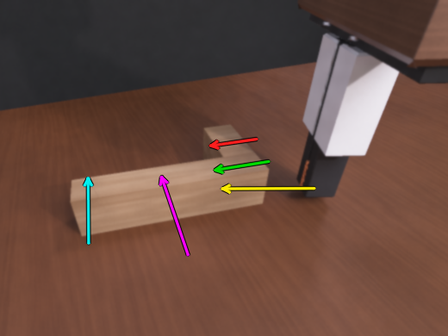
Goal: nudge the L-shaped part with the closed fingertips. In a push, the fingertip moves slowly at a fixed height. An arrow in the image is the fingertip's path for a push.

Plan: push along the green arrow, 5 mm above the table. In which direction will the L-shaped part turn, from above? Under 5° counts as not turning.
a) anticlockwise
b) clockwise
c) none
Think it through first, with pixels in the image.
The push goes from (268, 161) to (215, 170).
In the image, it goes mostly left.
The center of mass is at (188, 181). Projected to the push's height, it's at (188, 190).
The push's line passes above the center of mass.
Pushing left, above the center of mass, turns it counterclockwise.
Answer: a
